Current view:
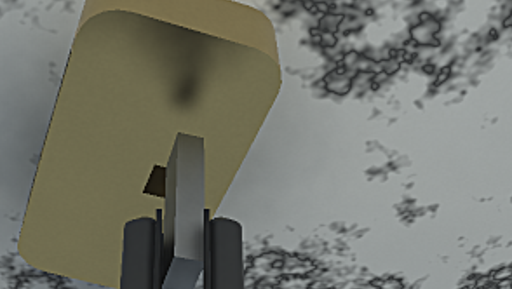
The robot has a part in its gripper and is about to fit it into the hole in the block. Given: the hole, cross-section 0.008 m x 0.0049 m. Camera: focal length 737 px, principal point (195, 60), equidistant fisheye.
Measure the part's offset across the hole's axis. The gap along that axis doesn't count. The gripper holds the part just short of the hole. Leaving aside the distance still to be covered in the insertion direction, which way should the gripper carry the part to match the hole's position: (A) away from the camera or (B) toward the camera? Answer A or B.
A
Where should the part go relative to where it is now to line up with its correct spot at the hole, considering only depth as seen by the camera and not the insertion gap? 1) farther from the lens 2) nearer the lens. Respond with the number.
1
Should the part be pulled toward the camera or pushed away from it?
pushed
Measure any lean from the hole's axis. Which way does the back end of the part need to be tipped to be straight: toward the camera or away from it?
The back end needs to be tipped away from the camera.
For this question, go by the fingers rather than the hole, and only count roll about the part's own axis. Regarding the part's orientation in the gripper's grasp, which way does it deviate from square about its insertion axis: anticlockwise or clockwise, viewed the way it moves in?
Clockwise
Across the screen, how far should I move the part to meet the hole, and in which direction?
4.0 mm to the left
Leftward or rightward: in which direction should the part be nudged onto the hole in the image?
Leftward
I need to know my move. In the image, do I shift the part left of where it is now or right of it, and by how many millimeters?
Left of it, 4.0 mm
